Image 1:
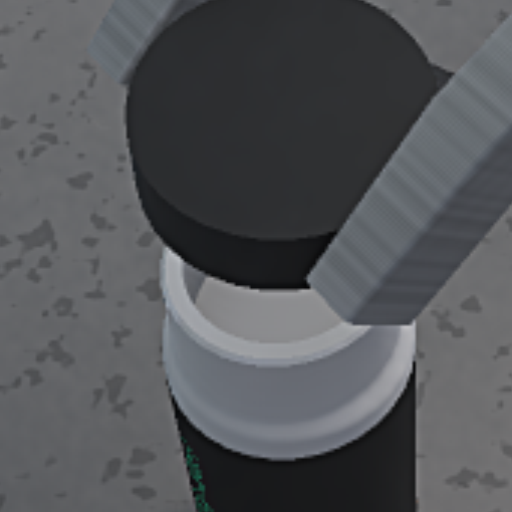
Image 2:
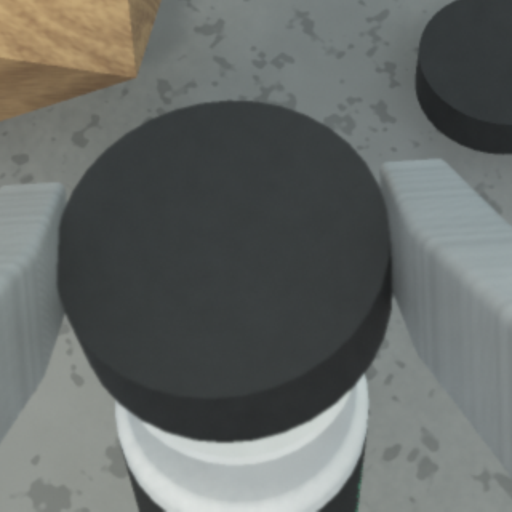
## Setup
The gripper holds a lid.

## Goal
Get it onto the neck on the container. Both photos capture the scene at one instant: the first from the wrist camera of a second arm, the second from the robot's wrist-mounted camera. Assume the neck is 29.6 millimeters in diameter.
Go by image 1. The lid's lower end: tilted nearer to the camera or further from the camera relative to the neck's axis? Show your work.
If it were straight, the lid would be seen about 38° from end-on
It's seen about 33° from end-on
Its top leans 38 - 33 = 5° nearer to the camera, so its lower end points further from the camera
So: Further
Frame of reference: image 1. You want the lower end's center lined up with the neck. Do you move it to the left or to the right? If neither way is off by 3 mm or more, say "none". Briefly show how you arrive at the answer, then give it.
Lower end at (286, 159), neck at (281, 257)
Gap along the axis ≈ 17.7 mm
Pushed straight on, it lands at (295, 247)
Its miss has a component of 15.0 px to the right
Scale that way ≈ 8.15 px/mm
Offset = 15.0 / 8.15 = 1.8 mm
So: none
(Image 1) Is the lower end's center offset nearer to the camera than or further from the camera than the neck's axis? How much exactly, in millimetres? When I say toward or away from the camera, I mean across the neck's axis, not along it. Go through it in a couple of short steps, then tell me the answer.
Image 1: lower end at (286, 159), neck at (281, 257)
Image 2: lower end at (233, 289), neck at (237, 341)
Let g be the gap along the axis, d the offset away from image 1's camera, and s the offset to the right in image 1
s ≈ 1.8 mm
In image 1 it looks 11.1 mm out along the axis: 0.57 g + 0.82 d - 0.01 s = 11.1
In image 2 it looks 5.5 mm out along the axis: 0.42 g - 0.5 d - 0.75 s = 5.5
Solving: g = 17.8 mm, d = 1.2 mm
So: Further, 1.2 mm
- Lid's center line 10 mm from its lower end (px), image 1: (284, 110)
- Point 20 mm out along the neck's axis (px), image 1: (270, 158)
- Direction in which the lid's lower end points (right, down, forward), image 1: [-0.07, 0.63, 0.77]
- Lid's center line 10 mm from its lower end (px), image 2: (221, 243)
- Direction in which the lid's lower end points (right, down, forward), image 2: [0.12, 0.63, 0.77]
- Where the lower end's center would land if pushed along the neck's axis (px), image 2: (238, 359)
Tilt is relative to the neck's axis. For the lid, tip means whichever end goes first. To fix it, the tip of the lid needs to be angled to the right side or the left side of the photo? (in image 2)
It needs to be angled to the left side.
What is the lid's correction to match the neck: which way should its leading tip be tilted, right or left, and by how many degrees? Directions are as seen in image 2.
Left, 5 degrees
